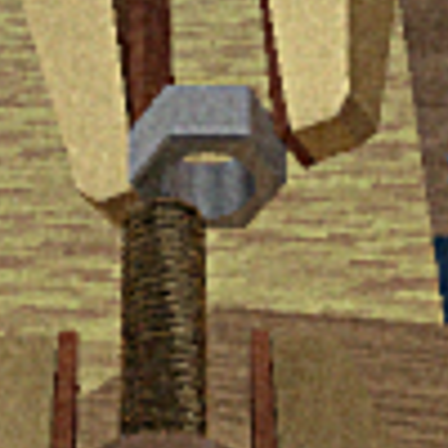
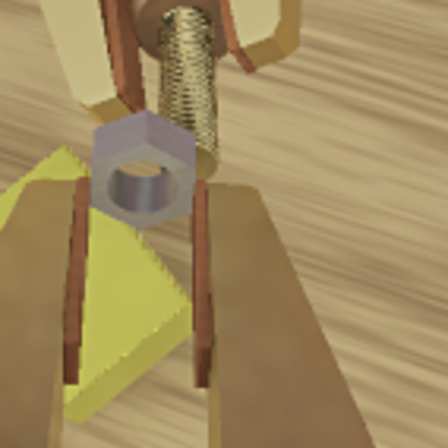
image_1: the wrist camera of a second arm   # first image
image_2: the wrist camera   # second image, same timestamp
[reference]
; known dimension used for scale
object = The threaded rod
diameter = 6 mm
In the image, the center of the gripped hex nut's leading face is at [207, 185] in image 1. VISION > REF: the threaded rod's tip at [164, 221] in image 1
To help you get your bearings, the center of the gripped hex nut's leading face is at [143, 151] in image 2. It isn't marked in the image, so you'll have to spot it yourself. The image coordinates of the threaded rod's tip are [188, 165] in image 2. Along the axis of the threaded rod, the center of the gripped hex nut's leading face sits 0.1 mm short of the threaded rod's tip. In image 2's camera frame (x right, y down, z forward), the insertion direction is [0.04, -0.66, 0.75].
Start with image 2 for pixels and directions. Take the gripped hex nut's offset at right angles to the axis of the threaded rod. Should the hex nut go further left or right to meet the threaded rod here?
right
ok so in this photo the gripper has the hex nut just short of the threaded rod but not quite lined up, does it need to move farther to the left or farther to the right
farther to the right
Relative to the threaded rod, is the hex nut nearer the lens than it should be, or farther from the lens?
Nearer
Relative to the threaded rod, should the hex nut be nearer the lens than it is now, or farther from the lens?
Farther
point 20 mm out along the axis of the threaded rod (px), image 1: [164, 24]
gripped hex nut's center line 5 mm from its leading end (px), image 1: [206, 133]
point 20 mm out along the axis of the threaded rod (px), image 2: [189, 320]
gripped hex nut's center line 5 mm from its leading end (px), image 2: [142, 187]
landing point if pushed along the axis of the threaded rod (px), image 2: [143, 150]
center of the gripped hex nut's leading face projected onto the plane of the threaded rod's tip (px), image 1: [207, 187]
